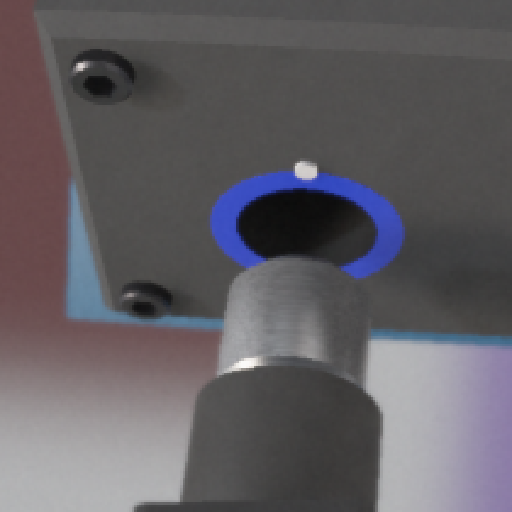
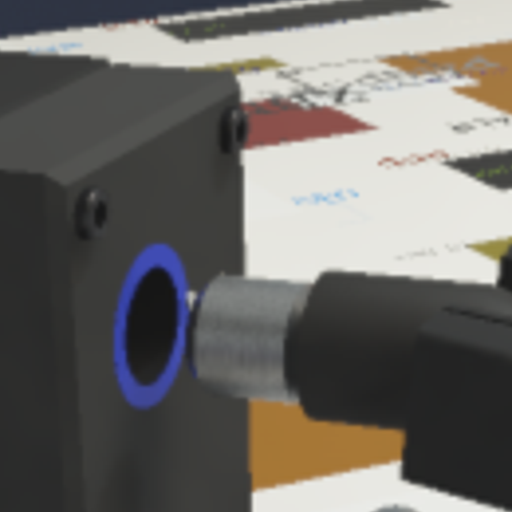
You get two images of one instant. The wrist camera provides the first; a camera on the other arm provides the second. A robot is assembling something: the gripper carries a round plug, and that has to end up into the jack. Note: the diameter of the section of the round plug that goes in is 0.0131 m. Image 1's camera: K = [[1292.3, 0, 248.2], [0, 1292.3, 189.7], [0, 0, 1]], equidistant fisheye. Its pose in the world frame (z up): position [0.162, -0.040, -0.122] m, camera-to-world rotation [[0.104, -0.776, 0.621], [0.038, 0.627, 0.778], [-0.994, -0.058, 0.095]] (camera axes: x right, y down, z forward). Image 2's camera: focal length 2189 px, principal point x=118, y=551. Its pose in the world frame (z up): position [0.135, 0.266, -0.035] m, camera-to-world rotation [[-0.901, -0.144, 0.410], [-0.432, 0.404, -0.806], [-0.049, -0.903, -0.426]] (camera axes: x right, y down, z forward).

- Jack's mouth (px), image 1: x=306, y=230
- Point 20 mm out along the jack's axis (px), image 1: x=288, y=419
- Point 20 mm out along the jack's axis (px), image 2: x=318, y=347
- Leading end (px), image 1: x=301, y=285
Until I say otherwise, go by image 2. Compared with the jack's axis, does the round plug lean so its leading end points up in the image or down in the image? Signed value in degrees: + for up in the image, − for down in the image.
-1
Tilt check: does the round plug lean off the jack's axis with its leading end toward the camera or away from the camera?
Toward
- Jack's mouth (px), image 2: x=151, y=326
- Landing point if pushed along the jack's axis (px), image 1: x=306, y=231
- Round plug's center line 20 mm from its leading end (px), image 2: x=375, y=350
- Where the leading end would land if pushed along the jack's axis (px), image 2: x=151, y=326
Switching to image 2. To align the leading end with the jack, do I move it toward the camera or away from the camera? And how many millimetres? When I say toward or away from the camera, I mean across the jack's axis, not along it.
Away, 0.1 mm
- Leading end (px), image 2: x=200, y=333
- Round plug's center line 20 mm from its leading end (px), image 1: x=282, y=477
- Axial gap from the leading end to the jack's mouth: 6.0 mm
